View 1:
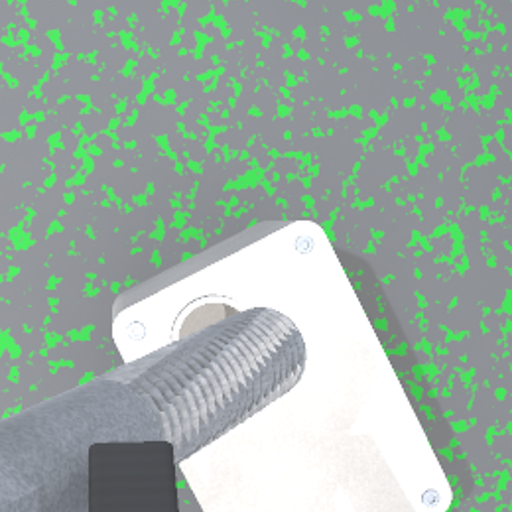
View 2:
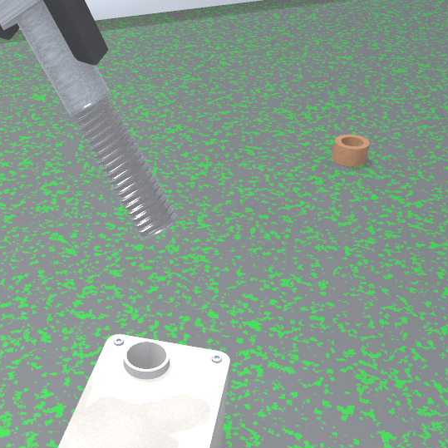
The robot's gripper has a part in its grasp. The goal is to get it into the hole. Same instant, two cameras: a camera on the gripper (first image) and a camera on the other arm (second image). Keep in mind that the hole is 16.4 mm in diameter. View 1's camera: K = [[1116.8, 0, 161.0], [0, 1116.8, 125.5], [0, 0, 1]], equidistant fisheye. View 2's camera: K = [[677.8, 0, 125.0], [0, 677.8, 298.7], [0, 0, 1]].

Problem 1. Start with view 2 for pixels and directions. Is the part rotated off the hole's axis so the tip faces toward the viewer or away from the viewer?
toward
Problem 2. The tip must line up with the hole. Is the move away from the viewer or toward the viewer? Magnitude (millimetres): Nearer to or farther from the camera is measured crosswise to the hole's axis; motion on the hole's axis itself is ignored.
toward, 1.3 mm
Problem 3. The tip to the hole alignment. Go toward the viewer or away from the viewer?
toward
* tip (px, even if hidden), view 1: (265, 351)
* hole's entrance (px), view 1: (215, 339)
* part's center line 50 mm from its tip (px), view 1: (107, 437)
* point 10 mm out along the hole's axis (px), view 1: (219, 343)
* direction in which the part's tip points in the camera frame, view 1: [0.49, -0.05, 0.87]
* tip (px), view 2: (159, 228)
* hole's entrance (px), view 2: (146, 355)
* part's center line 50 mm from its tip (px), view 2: (88, 102)
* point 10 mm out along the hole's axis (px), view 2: (146, 336)
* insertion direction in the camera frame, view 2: [0.03, 0.78, 0.62]
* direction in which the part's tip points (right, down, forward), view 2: [0.49, 0.81, 0.31]
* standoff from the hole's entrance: 60.8 mm
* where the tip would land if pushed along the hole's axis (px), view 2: (158, 352)
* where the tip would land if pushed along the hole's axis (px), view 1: (228, 319)
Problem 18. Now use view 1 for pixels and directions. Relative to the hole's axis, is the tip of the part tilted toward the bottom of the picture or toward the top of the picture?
up
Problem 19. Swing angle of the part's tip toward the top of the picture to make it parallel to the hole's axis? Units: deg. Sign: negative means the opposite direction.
-7
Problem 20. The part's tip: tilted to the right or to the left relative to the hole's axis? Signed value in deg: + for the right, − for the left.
31
